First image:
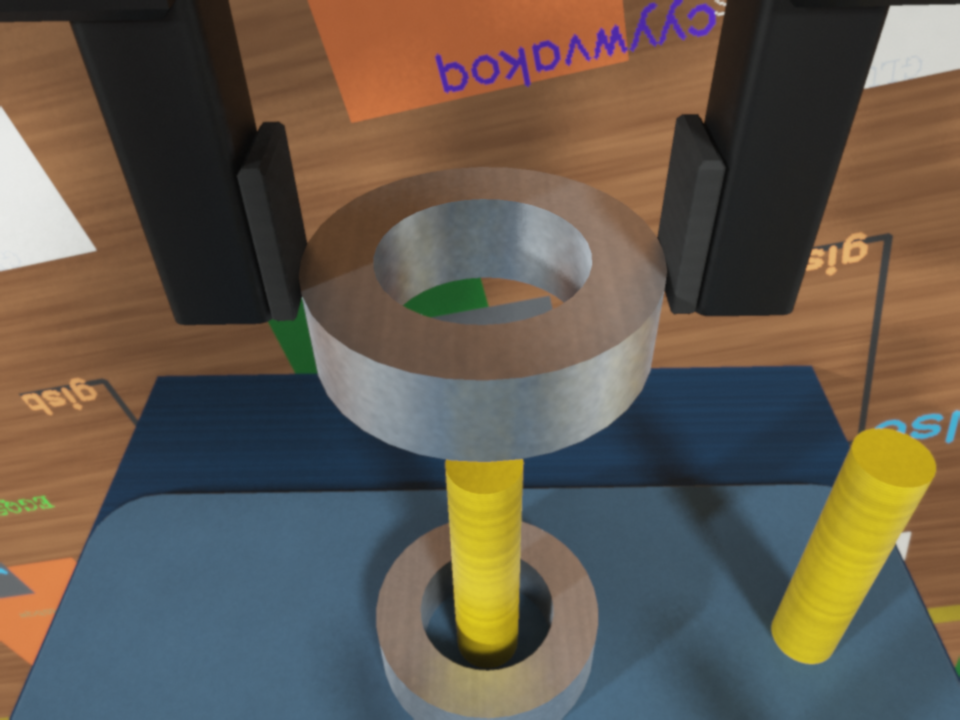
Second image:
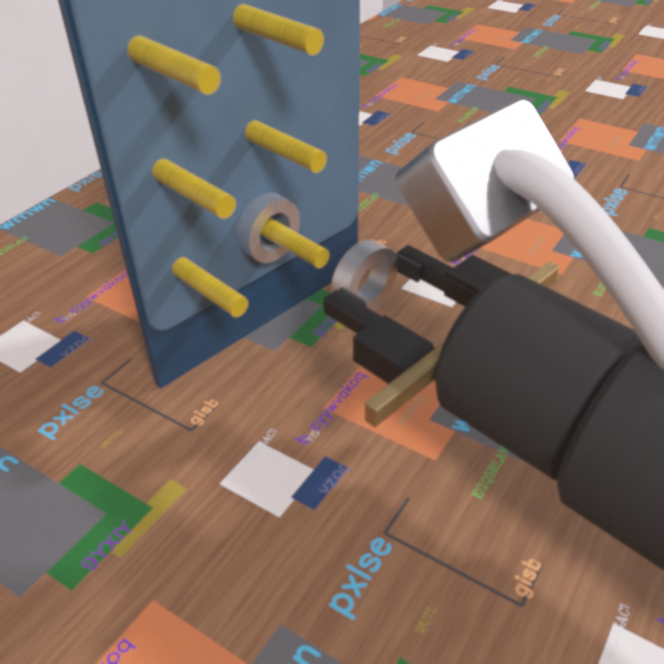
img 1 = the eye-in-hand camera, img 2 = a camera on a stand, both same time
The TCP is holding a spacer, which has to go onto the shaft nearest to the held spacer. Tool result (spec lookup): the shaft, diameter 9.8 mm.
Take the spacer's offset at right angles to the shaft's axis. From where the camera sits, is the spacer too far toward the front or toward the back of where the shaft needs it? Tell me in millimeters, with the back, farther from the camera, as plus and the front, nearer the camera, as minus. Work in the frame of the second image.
-2.4 mm
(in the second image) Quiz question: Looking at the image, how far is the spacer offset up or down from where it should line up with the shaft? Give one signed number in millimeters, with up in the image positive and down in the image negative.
+2.1 mm
